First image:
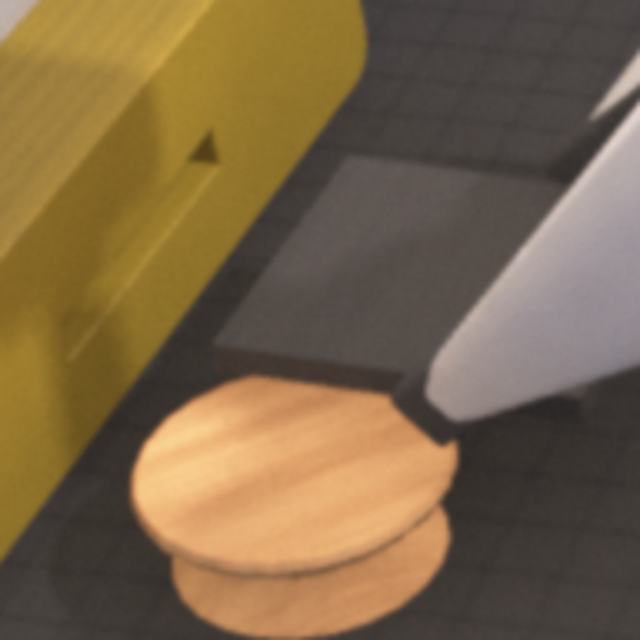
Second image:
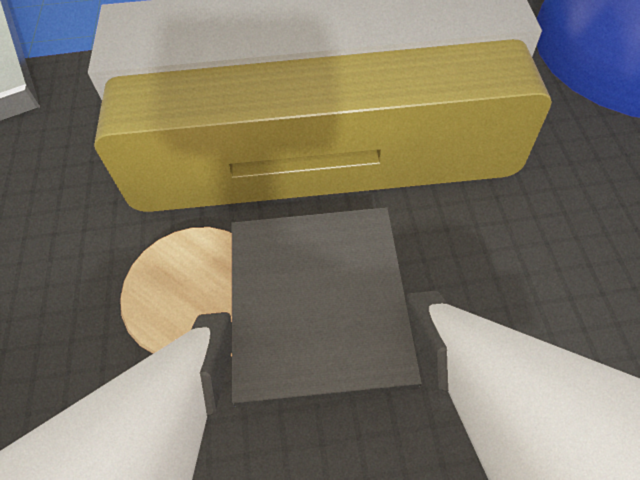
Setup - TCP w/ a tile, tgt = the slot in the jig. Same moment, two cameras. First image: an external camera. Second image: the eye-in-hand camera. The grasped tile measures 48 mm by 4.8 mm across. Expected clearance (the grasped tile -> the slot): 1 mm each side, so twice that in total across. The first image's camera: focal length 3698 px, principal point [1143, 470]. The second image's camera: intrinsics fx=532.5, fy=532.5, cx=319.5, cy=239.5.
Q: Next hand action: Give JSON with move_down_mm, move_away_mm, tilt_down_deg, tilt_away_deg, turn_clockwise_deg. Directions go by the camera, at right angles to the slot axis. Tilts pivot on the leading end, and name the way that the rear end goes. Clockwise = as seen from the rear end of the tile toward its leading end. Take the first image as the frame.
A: {"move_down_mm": 0.1, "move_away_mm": 0.5, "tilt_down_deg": 0, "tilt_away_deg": 0, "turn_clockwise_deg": 0}
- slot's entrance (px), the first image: [143, 240]
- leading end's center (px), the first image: [284, 259]
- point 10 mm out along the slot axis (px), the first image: [206, 249]
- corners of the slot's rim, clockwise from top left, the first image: [212, 128], [220, 165], [70, 359], [60, 321]
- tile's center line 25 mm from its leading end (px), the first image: [445, 282]
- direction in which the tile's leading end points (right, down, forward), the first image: [-0.97, -0.14, 0.20]
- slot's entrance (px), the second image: [305, 163]
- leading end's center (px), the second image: [309, 218]
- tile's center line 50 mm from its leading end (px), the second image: [325, 376]
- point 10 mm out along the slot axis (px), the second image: [307, 187]
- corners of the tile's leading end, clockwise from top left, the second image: [231, 222], [387, 206], [386, 215], [234, 230]
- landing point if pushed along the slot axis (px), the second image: [304, 163]
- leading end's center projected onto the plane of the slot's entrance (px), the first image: [142, 239]
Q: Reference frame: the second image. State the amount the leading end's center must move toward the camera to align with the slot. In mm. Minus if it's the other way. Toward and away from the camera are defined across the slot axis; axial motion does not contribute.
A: -0.3
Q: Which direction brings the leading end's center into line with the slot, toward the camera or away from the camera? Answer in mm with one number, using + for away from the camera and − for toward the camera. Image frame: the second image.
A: 0.3
